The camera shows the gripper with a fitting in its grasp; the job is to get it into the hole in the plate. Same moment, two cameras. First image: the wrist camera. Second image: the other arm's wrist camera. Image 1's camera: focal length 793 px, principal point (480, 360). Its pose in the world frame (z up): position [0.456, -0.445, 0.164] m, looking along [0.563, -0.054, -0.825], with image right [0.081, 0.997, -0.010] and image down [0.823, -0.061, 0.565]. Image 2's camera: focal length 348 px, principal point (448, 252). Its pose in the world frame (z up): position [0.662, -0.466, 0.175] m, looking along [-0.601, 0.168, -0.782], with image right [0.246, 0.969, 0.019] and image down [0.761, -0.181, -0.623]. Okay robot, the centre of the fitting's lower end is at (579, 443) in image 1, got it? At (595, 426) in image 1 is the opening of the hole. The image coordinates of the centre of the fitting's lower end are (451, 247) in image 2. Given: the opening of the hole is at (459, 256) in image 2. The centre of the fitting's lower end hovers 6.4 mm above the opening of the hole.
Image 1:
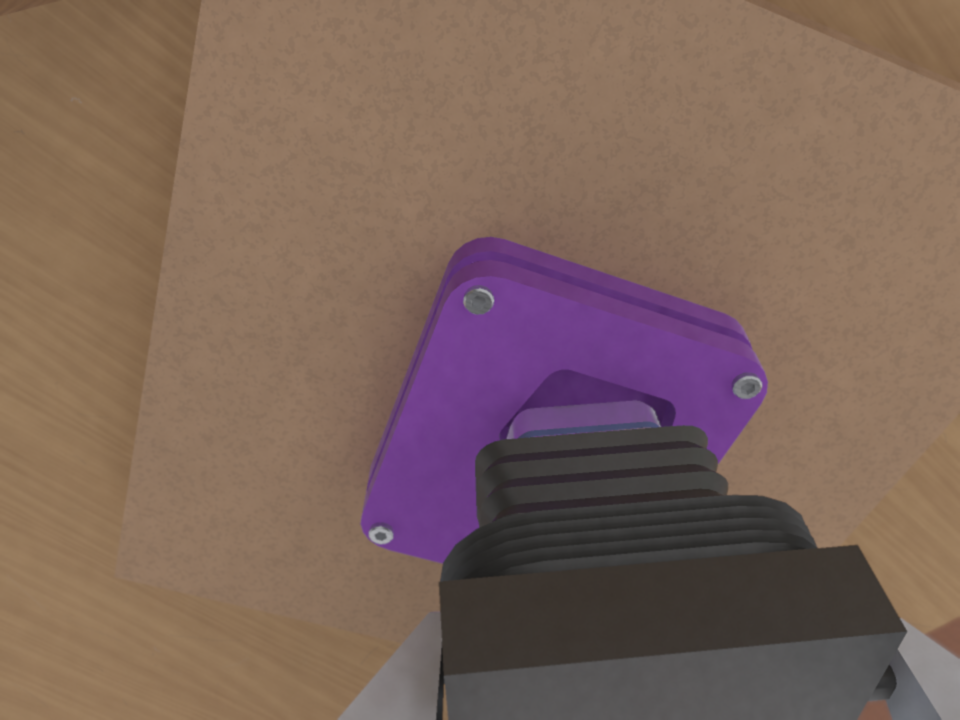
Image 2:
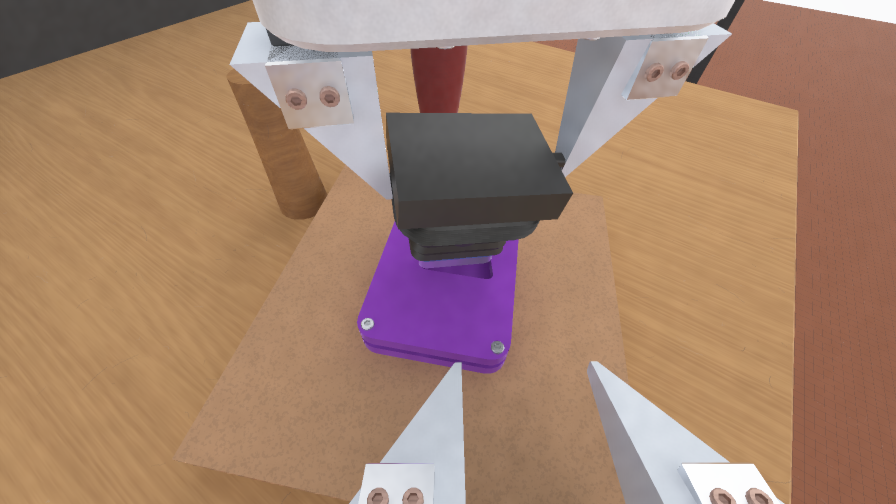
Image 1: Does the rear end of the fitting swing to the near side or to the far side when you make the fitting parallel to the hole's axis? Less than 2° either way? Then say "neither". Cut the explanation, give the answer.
Near side
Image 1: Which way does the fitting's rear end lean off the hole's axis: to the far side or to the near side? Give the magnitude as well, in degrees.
Far side, 6°
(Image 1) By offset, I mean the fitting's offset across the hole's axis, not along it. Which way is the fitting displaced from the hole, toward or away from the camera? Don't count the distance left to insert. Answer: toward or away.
toward
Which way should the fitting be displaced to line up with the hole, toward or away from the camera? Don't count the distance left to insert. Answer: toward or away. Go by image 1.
away
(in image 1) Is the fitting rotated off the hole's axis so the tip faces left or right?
Left
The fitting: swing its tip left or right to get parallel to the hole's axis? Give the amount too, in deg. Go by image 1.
Right, 5°
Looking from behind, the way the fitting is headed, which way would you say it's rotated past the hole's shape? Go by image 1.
Counterclockwise.
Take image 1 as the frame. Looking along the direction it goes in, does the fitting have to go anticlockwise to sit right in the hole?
No
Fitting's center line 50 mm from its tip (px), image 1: (642, 681)
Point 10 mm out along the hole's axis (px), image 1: (601, 459)
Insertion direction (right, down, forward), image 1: [0.01, -0.57, 0.82]
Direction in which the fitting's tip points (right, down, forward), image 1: [-0.09, -0.63, 0.77]
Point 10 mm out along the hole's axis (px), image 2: (460, 243)
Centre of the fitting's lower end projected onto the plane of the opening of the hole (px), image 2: (451, 255)
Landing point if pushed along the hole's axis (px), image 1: (576, 423)
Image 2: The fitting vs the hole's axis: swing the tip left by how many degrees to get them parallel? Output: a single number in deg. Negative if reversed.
-7
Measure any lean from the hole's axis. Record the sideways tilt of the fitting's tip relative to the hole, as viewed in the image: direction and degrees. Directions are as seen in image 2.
Left, 7°
